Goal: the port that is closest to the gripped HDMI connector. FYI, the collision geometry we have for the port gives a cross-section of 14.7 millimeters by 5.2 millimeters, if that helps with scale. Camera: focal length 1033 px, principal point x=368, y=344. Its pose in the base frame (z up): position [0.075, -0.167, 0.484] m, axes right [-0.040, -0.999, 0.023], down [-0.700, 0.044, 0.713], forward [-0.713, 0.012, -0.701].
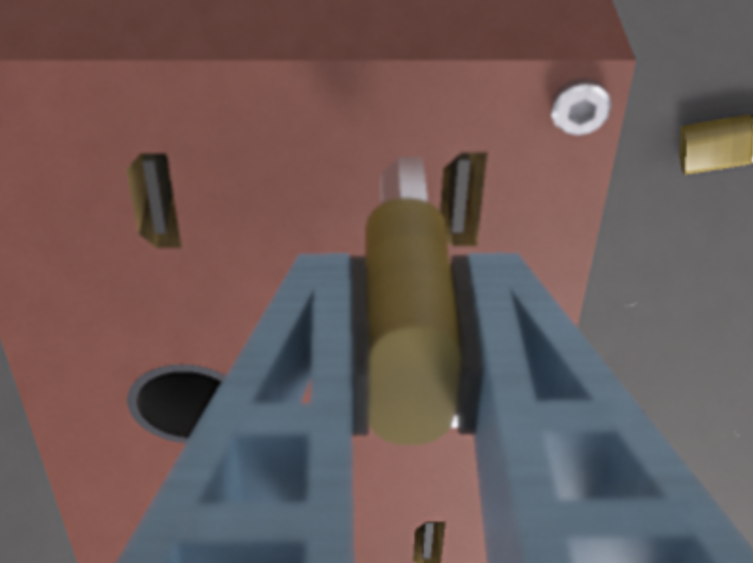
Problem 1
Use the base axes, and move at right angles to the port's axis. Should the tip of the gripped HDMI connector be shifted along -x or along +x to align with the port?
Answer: -x

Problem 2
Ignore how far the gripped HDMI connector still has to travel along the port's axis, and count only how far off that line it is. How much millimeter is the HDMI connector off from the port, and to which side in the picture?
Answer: 7.4 mm to the left

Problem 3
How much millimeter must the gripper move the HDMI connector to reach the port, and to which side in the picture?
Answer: 7.4 mm to the right

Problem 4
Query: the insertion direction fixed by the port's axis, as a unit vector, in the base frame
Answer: [0.00, 0.00, -1.00]

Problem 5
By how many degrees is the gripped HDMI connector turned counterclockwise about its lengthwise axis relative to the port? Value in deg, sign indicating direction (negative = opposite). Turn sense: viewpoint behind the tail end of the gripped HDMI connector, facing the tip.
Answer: 0

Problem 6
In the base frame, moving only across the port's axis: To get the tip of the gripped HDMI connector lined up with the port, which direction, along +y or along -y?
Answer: -y

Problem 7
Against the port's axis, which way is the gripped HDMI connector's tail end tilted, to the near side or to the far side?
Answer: Near side

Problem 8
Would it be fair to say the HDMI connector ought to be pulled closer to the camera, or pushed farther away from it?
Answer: pushed

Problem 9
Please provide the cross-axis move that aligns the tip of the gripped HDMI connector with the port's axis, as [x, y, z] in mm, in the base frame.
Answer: [-5.5, -7.9, 0.0]

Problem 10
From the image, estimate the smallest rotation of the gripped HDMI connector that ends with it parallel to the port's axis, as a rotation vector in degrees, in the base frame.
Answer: [0, -2, 0]

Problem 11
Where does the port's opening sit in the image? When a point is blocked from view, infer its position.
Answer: x=461, y=201

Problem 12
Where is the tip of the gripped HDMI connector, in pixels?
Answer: x=400, y=207

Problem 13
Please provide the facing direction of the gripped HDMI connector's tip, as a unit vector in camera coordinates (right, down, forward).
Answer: [-0.02, -0.69, 0.73]

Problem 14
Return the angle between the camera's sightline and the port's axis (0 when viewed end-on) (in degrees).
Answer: 38

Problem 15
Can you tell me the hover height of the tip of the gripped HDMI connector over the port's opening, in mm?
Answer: 7.7

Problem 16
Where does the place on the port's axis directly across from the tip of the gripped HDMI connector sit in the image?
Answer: x=466, y=240

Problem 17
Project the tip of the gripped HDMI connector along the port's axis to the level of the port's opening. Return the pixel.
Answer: x=397, y=168
